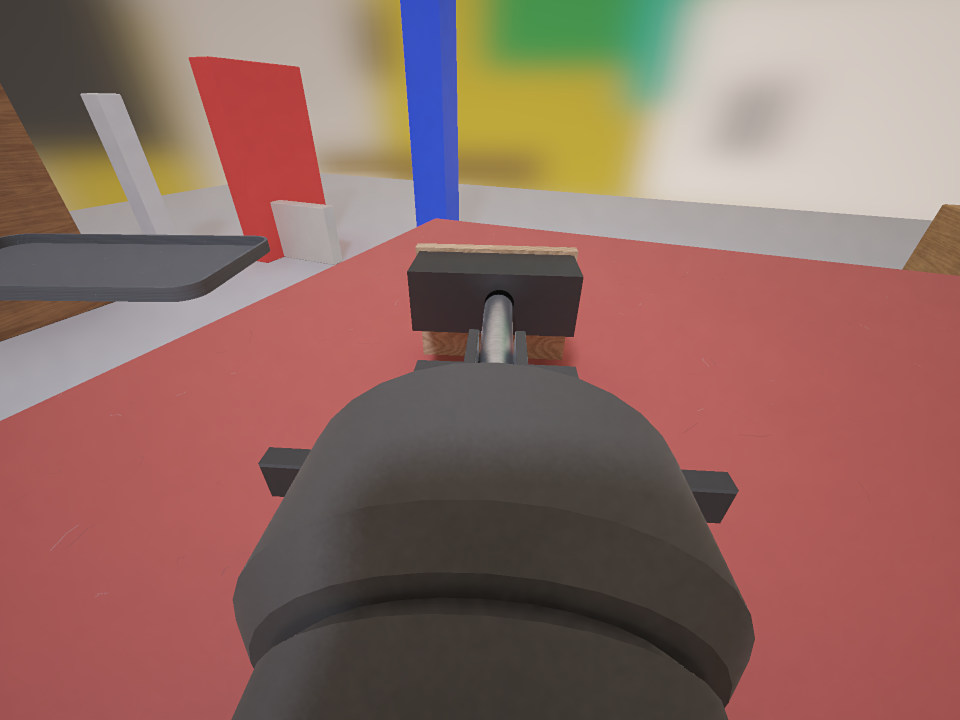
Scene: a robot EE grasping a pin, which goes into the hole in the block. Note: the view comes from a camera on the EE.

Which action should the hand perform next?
It's lined up and straight, so slide it straight in.
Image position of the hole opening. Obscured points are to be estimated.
(499, 303)
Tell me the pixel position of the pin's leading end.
(498, 307)
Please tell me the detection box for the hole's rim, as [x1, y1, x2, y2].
[484, 289, 514, 317]
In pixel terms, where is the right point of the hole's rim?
(514, 304)
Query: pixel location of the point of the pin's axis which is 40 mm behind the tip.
(496, 358)
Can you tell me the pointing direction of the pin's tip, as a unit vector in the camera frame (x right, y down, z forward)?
[0.07, -0.55, 0.83]
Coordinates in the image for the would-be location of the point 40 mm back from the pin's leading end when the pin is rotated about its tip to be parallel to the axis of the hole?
(496, 358)
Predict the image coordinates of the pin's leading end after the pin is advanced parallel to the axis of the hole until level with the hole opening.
(498, 303)
